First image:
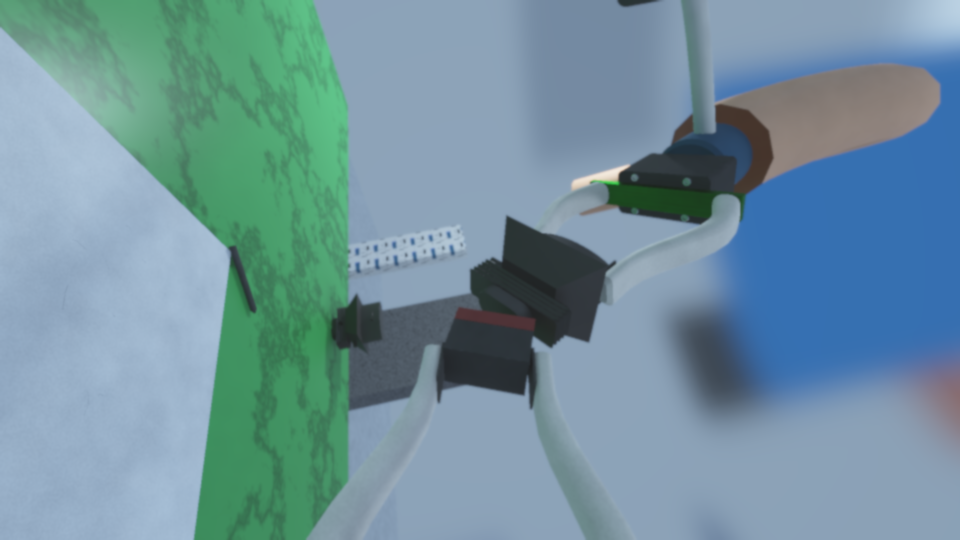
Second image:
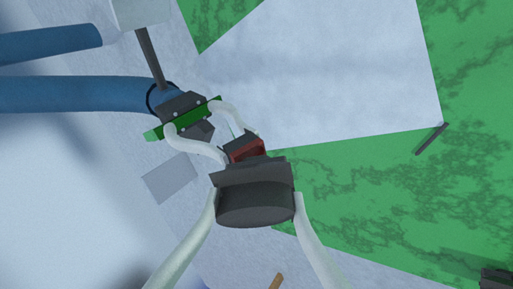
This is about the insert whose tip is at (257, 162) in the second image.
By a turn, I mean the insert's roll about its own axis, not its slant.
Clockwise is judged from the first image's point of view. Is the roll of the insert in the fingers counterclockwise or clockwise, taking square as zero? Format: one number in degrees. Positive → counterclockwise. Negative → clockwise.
-14
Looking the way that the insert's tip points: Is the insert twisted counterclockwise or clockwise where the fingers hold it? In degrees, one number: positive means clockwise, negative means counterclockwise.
-14
